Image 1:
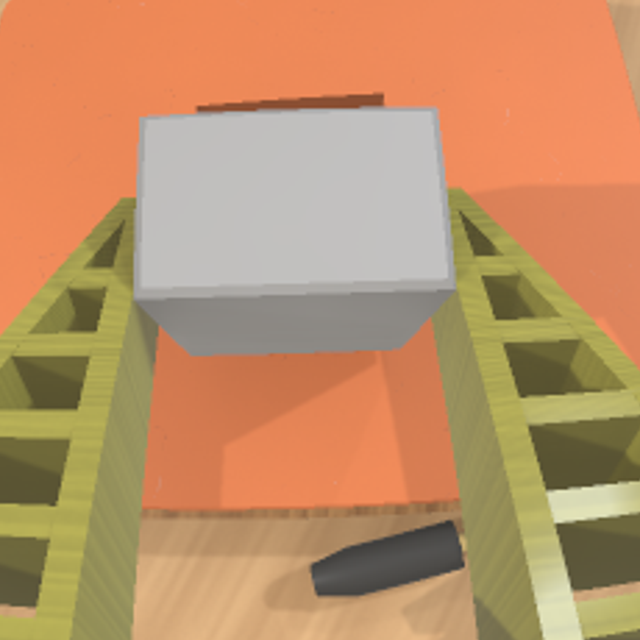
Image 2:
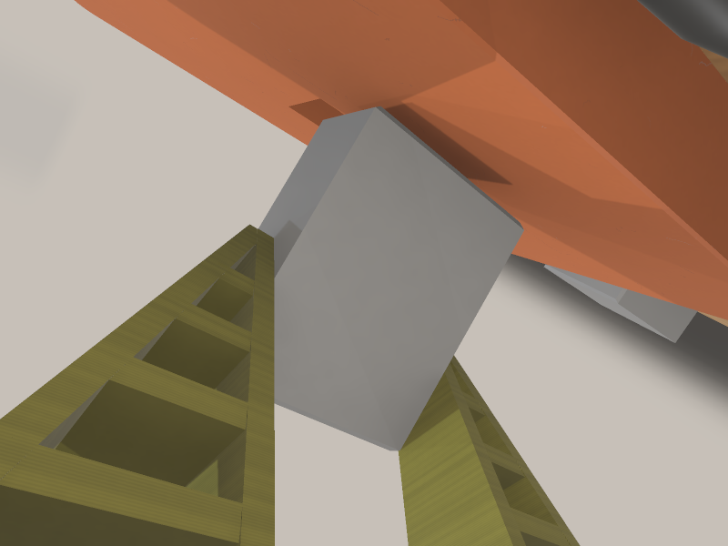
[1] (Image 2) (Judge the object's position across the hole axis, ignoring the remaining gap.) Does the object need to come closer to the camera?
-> No.

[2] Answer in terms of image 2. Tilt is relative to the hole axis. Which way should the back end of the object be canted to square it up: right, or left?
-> It should be canted right.

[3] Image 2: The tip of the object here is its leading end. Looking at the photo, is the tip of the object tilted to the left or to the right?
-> To the right.

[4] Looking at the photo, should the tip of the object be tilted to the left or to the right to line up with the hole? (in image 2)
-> To the left.

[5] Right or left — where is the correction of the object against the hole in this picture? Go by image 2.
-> Left

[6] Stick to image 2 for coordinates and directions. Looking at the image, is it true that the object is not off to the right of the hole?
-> No

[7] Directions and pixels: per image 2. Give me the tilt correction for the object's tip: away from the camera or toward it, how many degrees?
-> Toward the camera, 4°

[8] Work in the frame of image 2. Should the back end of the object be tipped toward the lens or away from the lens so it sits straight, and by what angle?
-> Away from the lens, 4°

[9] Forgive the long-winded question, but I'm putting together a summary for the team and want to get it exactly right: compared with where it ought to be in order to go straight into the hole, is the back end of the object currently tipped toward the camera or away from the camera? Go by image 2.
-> Toward
